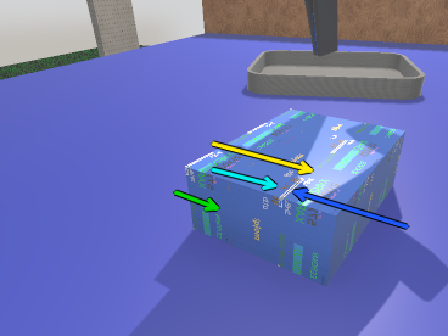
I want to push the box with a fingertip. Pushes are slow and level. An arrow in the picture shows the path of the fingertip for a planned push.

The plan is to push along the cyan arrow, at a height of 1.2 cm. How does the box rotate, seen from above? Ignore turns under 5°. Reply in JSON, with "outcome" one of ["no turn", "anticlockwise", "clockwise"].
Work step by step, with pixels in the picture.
The push goes from [213, 169] to [274, 185].
In the picture, it goes mostly right.
The center of mass is at [304, 177]. Projected to the push's height, it's at [303, 193].
The push's line passes through the center of mass.
Pushing right, through the center of mass, slides it with almost no turn.
Answer: {"outcome": "no turn"}
